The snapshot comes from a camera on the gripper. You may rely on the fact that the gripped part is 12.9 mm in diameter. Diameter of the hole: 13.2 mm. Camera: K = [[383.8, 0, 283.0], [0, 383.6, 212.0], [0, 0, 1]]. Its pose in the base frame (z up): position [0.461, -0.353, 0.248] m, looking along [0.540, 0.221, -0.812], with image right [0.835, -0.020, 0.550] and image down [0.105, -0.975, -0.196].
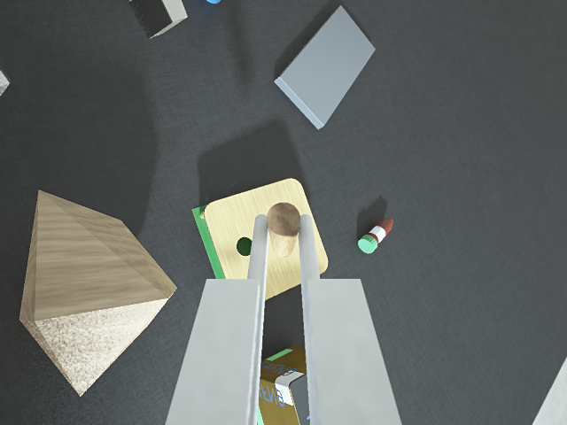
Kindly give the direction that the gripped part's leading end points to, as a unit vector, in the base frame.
[0.55, 0.01, -0.84]

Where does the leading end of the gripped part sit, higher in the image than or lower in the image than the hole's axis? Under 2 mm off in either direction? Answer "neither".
Lower

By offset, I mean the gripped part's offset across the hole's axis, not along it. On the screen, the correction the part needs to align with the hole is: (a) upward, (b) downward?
(a) upward

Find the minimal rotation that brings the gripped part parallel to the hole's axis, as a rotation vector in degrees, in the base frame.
[2, 27, 1]

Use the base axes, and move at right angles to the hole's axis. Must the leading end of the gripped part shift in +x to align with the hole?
No

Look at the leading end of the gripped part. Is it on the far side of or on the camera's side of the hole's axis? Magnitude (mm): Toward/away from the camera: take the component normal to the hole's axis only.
Far side, 7 mm

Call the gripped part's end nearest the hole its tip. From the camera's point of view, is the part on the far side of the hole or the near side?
The far side

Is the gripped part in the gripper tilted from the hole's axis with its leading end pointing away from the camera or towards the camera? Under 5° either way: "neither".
Away

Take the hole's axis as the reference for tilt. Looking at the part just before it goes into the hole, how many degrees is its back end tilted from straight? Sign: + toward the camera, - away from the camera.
+26°

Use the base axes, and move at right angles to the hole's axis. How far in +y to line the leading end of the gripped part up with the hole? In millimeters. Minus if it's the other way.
3

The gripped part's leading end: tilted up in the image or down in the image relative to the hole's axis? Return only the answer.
Down

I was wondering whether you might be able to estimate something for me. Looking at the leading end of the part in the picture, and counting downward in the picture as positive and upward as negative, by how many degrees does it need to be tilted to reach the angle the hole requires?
-8°
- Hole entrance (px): (245, 246)
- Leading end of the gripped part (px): (283, 246)
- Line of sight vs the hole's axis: 22°
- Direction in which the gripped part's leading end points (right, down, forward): [0.00, 0.22, 0.98]
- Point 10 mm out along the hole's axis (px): (251, 245)
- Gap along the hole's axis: 40 mm
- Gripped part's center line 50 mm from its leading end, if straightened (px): (331, 238)
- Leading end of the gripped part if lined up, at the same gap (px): (271, 240)
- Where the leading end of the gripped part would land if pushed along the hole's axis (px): (256, 251)
